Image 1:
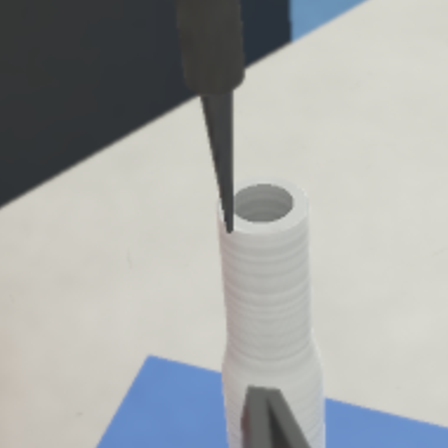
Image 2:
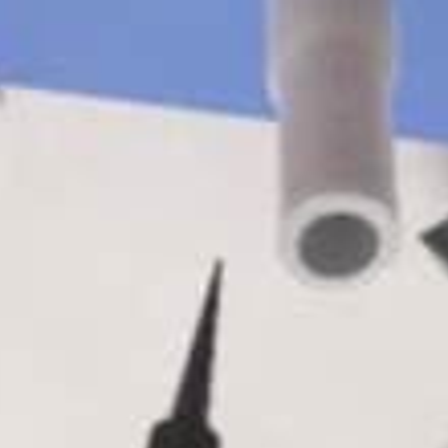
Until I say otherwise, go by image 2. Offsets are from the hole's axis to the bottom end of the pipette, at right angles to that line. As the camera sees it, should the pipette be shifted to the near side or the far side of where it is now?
the far side
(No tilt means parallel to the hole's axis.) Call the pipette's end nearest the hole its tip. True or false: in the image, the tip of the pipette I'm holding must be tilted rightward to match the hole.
False
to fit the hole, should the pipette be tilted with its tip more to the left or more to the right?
left
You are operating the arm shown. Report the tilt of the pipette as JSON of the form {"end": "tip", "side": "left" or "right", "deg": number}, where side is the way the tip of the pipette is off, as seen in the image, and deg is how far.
{"end": "tip", "side": "right", "deg": 6}
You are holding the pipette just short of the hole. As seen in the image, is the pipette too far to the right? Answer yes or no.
No
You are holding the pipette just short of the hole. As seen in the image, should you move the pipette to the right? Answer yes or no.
Yes
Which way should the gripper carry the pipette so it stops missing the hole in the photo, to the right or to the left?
It should carry it to the right.
